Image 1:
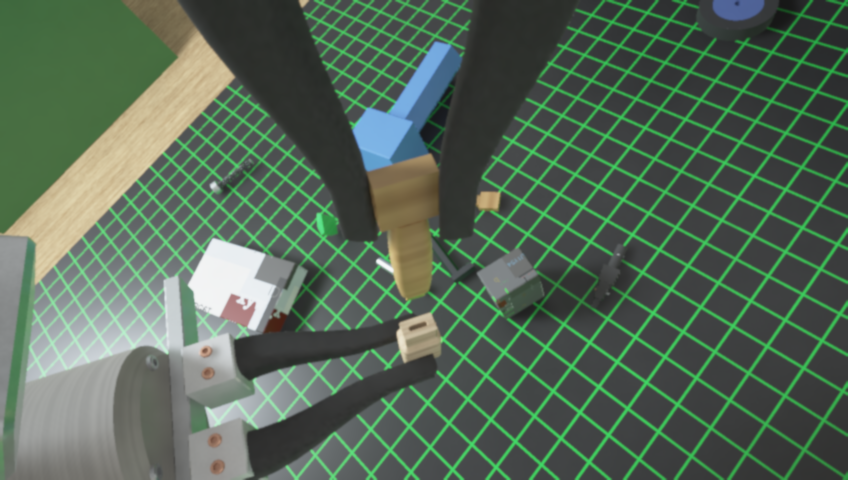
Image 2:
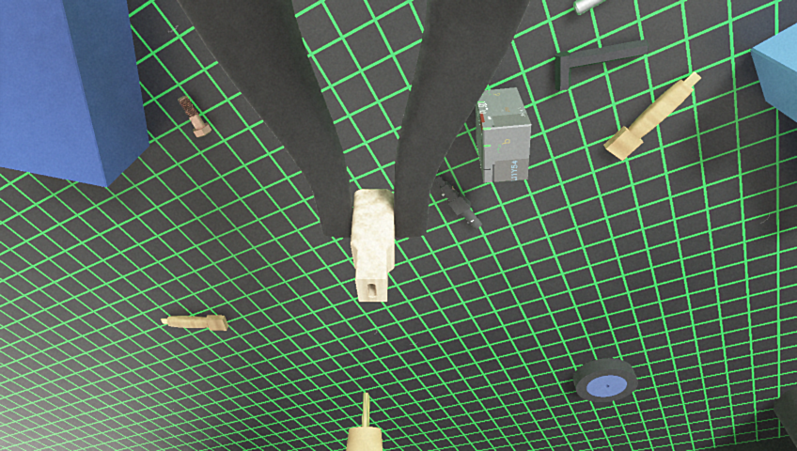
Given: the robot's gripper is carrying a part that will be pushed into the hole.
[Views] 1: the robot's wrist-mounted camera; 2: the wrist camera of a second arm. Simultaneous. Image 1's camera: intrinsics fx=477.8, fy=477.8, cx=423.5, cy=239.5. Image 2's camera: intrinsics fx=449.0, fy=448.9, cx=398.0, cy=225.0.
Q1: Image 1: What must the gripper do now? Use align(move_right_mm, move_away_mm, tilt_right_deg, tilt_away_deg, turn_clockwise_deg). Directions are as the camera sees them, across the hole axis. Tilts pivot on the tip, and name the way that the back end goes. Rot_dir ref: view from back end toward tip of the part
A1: align(0.0, 0.3, 0, 0, 0)
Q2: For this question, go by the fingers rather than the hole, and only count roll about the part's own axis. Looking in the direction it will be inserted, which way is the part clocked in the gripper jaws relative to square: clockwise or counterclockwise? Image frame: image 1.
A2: Counterclockwise
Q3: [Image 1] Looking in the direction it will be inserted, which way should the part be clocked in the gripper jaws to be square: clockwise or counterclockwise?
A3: Clockwise
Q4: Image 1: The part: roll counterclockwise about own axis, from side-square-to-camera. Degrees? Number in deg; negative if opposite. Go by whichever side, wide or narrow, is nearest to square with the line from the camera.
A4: 13
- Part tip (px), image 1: [415, 297]
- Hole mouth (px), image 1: [418, 326]
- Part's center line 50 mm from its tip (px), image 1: [404, 188]
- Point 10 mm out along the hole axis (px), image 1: [416, 313]
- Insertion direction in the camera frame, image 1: [0.03, 0.55, 0.84]
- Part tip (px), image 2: [366, 396]
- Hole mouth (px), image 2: [371, 290]
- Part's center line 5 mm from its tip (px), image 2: [365, 424]
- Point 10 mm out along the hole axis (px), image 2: [370, 335]
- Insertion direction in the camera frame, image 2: [0.00, -0.83, 0.56]
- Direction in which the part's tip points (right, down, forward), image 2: [-0.01, -0.83, 0.56]
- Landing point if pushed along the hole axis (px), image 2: [370, 290]
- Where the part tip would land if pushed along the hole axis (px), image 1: [418, 326]
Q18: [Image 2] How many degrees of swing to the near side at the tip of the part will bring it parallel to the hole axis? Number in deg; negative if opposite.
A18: 0
